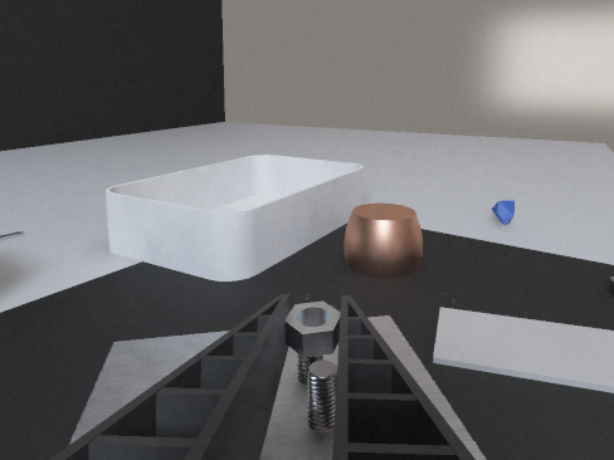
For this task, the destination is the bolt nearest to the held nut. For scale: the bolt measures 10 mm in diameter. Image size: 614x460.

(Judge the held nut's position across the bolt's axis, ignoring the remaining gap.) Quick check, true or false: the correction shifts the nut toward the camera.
False
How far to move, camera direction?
1.6 mm away from the camera.
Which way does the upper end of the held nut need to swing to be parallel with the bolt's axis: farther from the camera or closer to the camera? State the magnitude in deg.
Farther, 7°
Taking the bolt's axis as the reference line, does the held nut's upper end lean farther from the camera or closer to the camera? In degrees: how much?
Closer, 7°
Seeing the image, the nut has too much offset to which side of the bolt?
The left
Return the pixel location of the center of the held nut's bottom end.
(313, 339)
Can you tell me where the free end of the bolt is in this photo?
(322, 368)
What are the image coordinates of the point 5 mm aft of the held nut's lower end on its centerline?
(313, 326)
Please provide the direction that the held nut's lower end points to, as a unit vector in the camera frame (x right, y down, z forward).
[0.00, 0.96, 0.28]
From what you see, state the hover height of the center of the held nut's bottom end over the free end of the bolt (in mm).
11.1 mm
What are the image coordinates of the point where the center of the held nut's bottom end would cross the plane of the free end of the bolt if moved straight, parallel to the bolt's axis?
(313, 371)
